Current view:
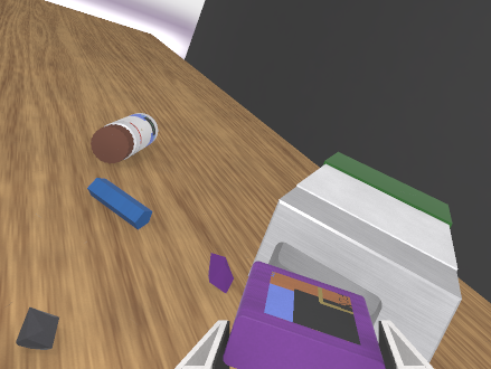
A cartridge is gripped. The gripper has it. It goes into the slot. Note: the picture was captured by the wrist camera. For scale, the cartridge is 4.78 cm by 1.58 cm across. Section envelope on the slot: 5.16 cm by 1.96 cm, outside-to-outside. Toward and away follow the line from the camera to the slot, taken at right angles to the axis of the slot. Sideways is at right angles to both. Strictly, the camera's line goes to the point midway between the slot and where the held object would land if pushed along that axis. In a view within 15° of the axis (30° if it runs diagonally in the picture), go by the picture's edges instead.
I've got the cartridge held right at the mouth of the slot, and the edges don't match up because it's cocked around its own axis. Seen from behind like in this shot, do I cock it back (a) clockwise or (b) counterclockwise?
a
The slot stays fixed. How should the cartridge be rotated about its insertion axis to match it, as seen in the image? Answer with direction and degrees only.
clockwise 4 degrees
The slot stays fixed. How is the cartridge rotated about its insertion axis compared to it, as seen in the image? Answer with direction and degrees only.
counterclockwise 4 degrees
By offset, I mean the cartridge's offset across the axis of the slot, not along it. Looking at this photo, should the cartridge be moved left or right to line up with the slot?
It should be moved right.
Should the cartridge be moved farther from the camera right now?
Yes
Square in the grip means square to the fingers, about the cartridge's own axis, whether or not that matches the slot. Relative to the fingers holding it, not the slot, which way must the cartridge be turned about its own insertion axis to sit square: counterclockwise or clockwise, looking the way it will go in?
Counterclockwise
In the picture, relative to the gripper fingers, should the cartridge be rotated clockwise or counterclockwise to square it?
It should be rotated counterclockwise.
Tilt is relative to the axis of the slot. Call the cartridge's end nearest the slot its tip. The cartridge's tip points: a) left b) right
a
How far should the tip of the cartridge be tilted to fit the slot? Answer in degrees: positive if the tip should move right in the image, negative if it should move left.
+15°
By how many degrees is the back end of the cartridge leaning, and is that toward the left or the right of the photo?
15°, toward the right.
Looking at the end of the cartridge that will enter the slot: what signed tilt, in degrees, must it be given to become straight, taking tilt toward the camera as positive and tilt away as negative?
9°
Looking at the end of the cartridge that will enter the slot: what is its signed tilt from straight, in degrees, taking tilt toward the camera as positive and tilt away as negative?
-9°
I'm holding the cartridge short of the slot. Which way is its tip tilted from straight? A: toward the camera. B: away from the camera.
B
